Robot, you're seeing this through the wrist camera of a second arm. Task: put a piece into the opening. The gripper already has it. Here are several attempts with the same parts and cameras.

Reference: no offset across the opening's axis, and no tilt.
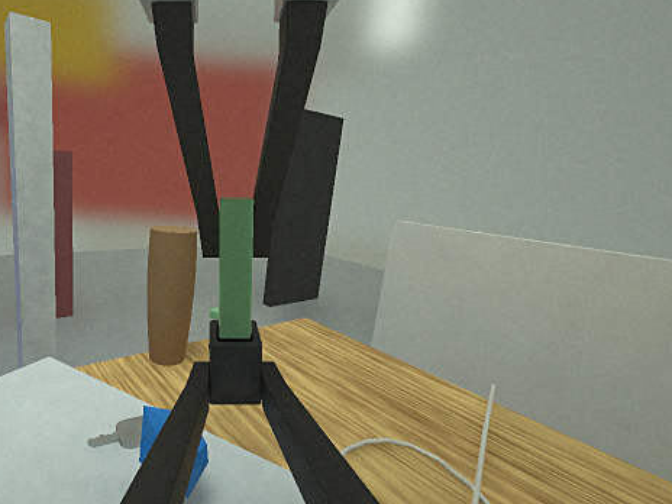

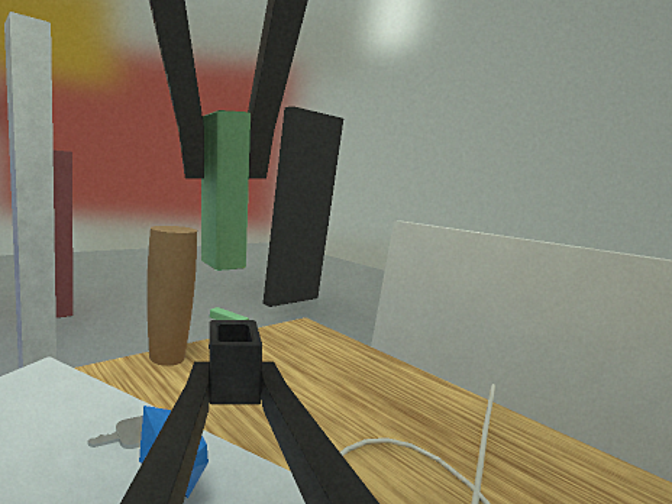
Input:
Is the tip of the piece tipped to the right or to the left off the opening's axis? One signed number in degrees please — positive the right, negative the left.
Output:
-1

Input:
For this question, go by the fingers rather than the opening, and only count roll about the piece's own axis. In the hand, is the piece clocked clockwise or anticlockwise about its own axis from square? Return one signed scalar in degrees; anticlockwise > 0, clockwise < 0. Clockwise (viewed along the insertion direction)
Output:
+16

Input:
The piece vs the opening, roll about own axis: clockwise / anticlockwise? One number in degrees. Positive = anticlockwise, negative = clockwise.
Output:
+22
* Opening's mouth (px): x=234, y=331
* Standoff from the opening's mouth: 28 mm

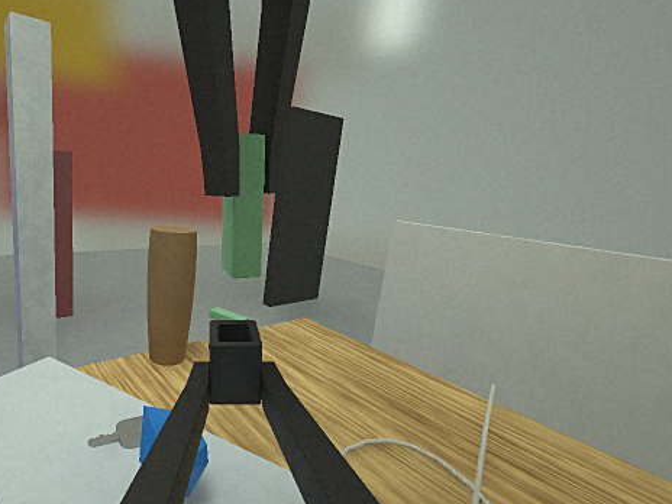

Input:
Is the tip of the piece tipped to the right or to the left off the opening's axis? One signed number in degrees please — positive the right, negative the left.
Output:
0

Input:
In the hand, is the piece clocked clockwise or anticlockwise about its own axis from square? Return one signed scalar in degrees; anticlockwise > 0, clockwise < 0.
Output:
-31

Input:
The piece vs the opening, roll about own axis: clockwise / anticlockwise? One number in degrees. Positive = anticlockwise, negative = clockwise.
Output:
+14
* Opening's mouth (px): x=234, y=331
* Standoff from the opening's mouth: 22 mm

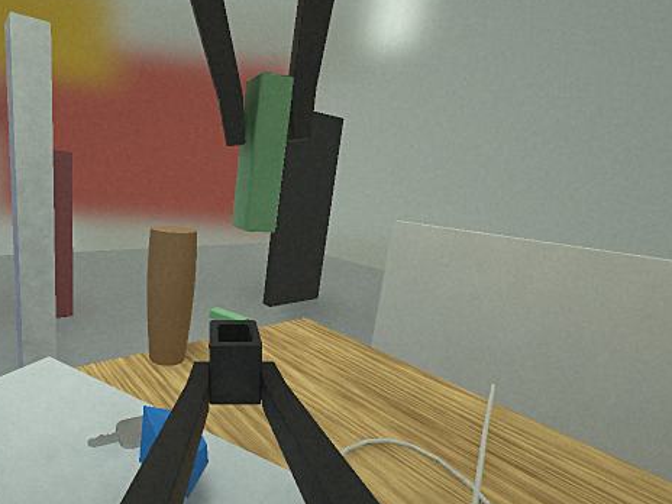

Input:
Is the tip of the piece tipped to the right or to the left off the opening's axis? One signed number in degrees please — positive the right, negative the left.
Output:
-5

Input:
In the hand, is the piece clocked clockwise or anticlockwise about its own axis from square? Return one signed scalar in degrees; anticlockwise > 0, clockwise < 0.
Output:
+15

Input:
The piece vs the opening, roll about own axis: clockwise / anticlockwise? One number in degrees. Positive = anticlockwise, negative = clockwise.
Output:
+15
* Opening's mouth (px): x=234, y=331
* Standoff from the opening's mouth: 40 mm

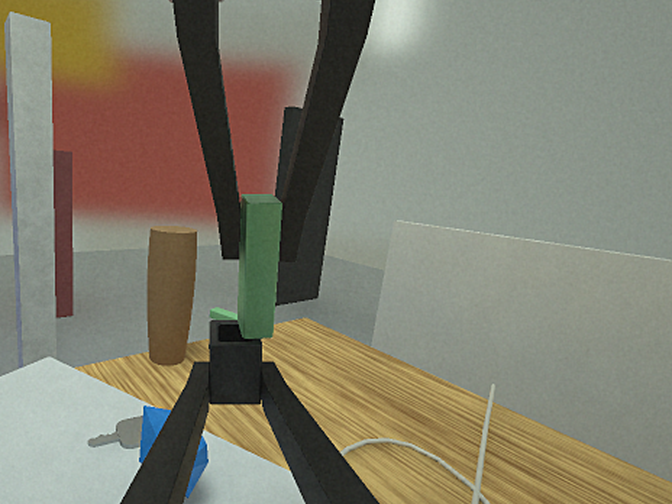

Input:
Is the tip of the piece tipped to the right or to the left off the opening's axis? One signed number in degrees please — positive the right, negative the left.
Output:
-1

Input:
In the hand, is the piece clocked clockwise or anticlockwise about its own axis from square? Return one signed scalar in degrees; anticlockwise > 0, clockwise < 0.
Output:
+9

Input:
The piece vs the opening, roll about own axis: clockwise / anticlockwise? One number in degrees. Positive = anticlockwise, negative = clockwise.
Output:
+5
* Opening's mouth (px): x=234, y=331
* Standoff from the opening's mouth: 1 mm

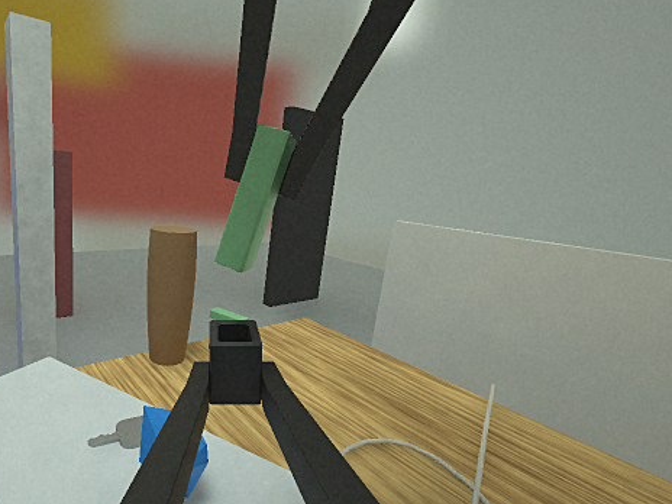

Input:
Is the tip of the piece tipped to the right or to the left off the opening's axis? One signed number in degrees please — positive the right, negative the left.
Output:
-18

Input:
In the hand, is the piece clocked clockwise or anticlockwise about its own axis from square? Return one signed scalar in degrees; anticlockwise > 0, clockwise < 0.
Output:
-15

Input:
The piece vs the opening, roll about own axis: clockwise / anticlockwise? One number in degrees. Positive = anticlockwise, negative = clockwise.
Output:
-22
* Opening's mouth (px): x=234, y=331
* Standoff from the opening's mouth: 25 mm

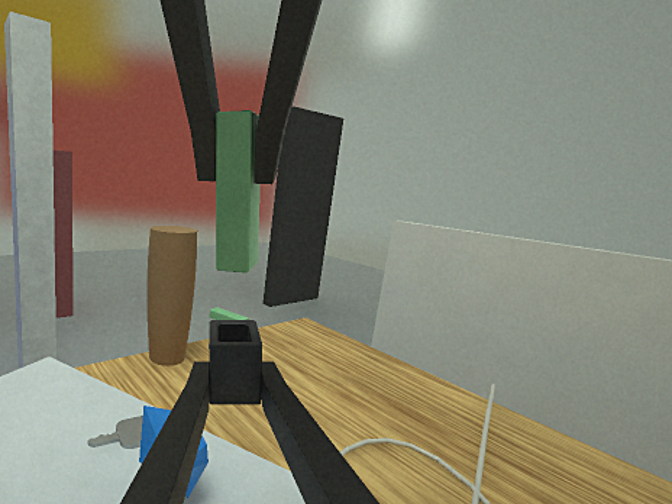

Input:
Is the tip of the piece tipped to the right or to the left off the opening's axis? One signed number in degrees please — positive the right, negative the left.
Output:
0

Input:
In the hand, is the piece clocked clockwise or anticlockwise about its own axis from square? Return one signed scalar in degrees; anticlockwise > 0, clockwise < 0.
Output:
-5

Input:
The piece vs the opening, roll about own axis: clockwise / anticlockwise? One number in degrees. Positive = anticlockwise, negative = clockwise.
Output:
-19
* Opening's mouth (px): x=234, y=331
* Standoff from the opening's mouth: 27 mm

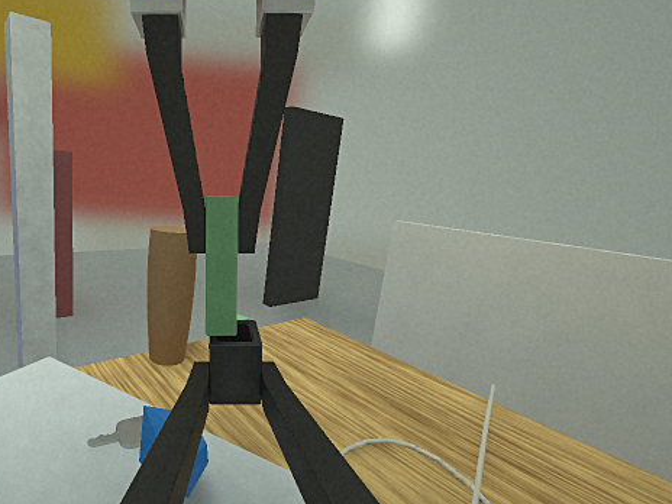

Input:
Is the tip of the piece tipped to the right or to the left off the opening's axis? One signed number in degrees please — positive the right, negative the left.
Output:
0

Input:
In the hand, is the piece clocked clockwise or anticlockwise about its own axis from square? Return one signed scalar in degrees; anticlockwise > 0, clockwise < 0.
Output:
0

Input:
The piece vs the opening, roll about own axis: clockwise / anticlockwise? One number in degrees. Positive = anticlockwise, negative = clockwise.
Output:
0
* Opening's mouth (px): x=234, y=331
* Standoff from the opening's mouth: 1 mm
